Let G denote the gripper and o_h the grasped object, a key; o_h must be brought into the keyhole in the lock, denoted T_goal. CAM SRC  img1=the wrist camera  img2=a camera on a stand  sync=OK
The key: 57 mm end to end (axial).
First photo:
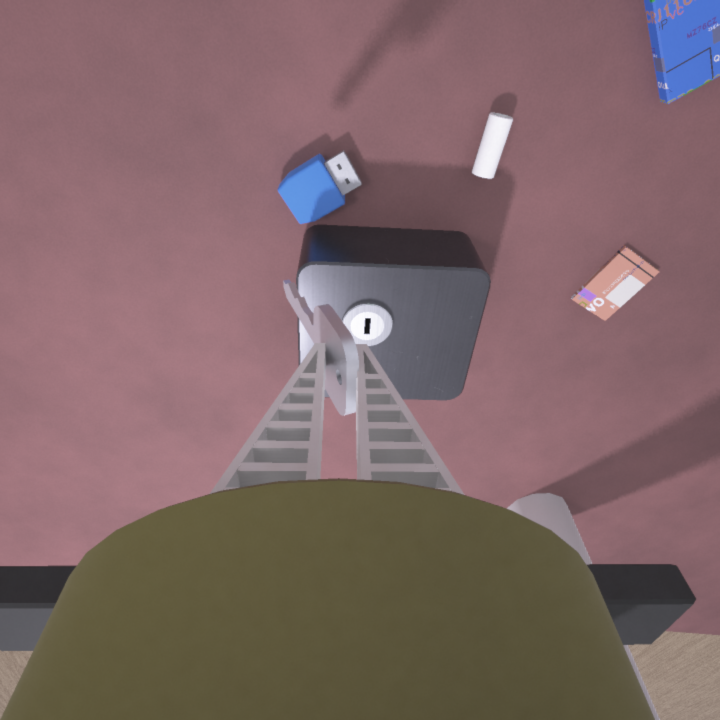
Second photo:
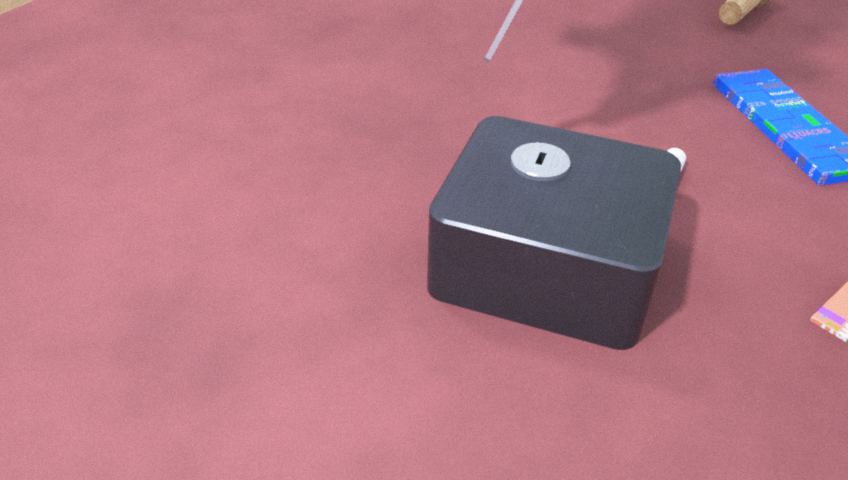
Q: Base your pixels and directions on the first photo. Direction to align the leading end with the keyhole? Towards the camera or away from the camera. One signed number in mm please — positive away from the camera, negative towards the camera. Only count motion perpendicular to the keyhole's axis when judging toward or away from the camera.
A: +27.5
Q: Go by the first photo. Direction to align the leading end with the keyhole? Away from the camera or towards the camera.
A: Away
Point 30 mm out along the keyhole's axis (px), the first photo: [370, 373]
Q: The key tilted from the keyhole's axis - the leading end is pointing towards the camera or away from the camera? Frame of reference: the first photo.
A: Away
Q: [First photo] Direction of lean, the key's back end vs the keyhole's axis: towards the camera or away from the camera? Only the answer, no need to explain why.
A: Towards
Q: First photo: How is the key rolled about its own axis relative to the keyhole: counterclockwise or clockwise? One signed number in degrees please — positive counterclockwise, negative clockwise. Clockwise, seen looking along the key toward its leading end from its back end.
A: +1
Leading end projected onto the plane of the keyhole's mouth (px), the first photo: [291, 258]
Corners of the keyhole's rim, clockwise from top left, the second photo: [540, 151], [546, 153], [541, 165], [534, 163]
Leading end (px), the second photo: [486, 60]
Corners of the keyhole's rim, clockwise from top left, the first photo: [364, 317], [371, 318], [369, 334], [363, 334]
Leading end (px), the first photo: [286, 283]
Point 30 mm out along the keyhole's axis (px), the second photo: [551, 82]
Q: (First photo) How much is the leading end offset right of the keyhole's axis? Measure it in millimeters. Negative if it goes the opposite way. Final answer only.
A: -30.2
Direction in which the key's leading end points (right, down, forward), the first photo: [-0.39, -0.56, 0.73]
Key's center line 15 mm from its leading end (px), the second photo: [504, 27]
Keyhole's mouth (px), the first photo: [367, 326]
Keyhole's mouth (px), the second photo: [540, 158]
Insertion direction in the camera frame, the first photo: [-0.02, -0.62, 0.79]
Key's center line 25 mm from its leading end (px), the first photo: [310, 320]
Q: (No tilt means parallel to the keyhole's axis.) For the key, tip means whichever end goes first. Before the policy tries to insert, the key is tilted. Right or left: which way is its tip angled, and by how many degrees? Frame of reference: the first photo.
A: Left, 22 degrees
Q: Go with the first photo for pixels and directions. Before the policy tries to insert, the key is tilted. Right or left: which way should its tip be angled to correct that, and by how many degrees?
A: Right, 22 degrees
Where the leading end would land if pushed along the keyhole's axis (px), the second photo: [483, 103]
